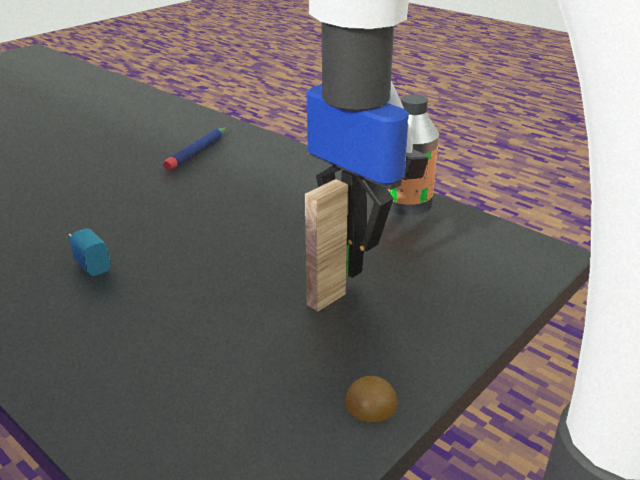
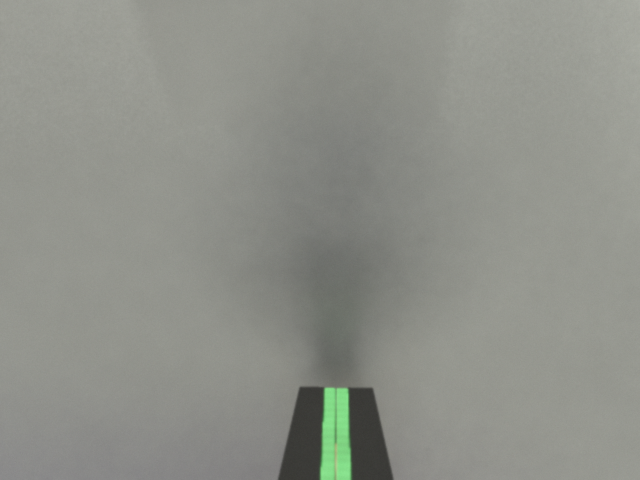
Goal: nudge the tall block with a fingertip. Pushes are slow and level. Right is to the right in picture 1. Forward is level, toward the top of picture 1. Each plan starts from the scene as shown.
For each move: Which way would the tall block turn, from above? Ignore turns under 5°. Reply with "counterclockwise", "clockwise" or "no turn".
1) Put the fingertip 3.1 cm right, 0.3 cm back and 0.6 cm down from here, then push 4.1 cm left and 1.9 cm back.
no turn
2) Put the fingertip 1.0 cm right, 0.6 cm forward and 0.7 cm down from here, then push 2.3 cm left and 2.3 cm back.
no turn
